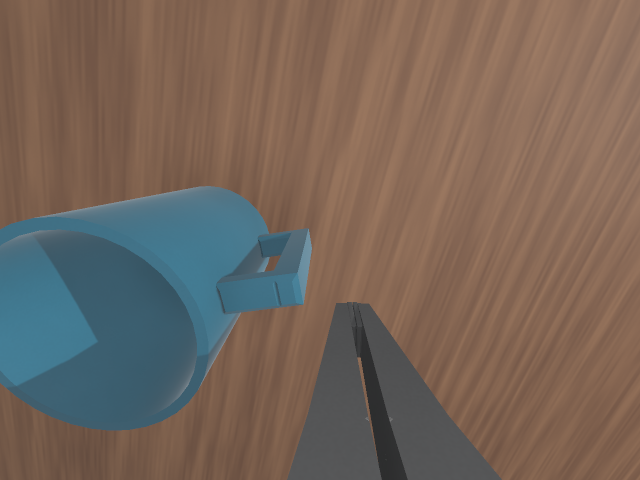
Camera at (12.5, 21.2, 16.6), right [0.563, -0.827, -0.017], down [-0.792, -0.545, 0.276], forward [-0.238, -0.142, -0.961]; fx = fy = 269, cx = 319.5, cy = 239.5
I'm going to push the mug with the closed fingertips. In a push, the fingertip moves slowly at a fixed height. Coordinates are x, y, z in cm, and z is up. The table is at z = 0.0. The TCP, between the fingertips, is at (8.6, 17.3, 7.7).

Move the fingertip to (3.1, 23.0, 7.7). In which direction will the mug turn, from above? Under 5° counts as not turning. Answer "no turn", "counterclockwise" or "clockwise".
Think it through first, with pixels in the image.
The push goes from (351, 315) to (151, 342).
In the image, it goes mostly left.
The center of mass is at (192, 266). Projected to the push's height, it's at (148, 301).
The push's line passes below the center of mass.
Pushing left, below the center of mass, turns it clockwise.
Answer: clockwise
